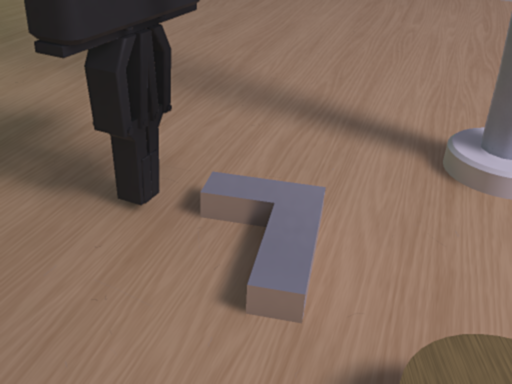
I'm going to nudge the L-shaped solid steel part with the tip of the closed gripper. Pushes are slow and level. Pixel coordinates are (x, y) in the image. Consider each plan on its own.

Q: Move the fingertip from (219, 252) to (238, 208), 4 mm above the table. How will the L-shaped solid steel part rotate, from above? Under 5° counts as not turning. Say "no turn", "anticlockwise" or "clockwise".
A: clockwise

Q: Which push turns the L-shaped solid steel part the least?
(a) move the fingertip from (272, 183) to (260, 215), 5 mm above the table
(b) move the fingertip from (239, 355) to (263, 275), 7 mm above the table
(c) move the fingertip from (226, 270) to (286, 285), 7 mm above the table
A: (b)

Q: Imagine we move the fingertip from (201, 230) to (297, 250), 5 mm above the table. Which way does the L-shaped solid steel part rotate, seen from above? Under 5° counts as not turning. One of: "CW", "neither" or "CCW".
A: CCW

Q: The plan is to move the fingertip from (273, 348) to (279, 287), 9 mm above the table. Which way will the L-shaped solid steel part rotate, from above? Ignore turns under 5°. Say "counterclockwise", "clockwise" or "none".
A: none

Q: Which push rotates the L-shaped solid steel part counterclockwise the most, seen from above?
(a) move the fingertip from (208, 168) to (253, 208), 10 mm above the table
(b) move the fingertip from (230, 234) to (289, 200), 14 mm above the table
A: (a)

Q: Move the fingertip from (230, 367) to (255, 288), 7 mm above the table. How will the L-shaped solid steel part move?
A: It slides along with almost no turn.

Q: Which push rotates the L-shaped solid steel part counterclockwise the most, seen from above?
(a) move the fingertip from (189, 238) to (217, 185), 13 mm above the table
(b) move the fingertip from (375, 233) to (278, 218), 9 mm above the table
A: (b)
